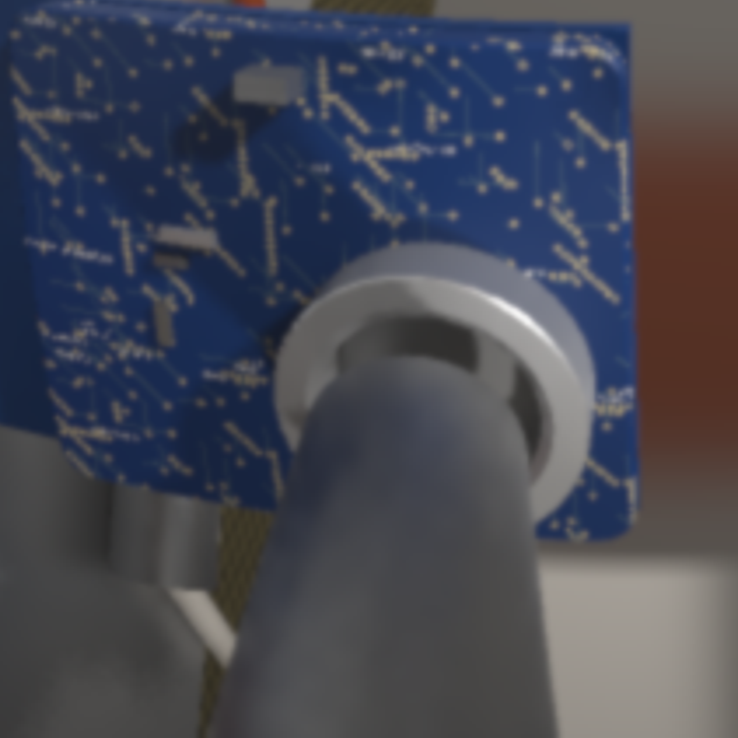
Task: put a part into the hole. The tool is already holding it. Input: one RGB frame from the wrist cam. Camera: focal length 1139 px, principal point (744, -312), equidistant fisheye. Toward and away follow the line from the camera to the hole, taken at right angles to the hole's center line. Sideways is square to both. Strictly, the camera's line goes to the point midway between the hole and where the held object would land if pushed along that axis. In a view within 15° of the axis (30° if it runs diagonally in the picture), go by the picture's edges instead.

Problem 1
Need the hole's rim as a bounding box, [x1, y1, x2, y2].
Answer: [318, 321, 540, 508]
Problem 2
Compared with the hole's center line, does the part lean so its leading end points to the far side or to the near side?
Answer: far side
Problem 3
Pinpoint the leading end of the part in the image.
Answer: (414, 452)
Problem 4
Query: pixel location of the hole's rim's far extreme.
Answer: (395, 498)
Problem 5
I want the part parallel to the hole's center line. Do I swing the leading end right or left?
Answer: right
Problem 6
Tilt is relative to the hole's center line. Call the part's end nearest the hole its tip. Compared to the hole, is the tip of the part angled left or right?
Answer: Left.
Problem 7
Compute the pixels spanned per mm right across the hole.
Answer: 6.5
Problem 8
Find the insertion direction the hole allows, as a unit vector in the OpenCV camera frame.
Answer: [-0.07, 0.13, 0.99]
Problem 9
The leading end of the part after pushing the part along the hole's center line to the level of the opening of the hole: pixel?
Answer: (427, 421)
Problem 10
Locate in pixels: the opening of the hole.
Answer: (427, 419)
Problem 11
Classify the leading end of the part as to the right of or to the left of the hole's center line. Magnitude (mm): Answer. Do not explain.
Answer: right, 0.1 mm
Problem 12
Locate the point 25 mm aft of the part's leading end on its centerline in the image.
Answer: (405, 538)
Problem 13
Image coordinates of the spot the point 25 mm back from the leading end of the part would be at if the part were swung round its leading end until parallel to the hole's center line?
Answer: (377, 544)
